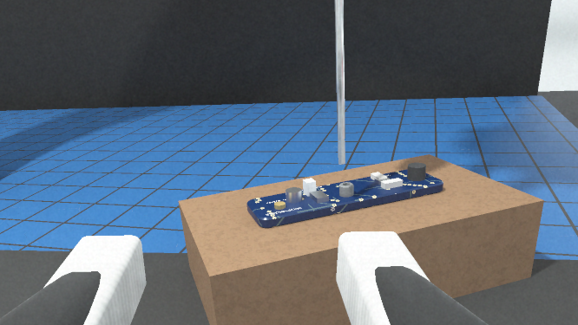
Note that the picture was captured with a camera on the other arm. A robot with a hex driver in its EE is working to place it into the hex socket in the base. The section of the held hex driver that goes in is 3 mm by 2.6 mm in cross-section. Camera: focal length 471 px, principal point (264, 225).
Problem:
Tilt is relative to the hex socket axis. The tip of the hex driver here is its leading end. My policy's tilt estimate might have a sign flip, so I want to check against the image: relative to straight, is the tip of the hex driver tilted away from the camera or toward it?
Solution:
The tip is tilted toward the camera.
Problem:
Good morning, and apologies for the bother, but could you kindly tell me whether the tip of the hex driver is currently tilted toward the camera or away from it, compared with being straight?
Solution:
Toward
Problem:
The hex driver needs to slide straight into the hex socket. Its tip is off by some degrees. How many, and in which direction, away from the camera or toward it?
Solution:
7 degrees, toward the camera.
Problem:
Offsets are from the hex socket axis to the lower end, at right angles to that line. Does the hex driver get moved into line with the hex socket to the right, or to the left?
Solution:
right
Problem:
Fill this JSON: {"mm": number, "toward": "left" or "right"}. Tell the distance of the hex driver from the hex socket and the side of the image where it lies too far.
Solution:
{"mm": 1.6, "toward": "left"}
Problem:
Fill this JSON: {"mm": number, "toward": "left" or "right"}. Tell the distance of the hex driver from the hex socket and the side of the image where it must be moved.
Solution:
{"mm": 1.6, "toward": "right"}
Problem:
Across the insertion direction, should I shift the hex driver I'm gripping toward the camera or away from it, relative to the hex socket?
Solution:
I should shift it away from the camera.
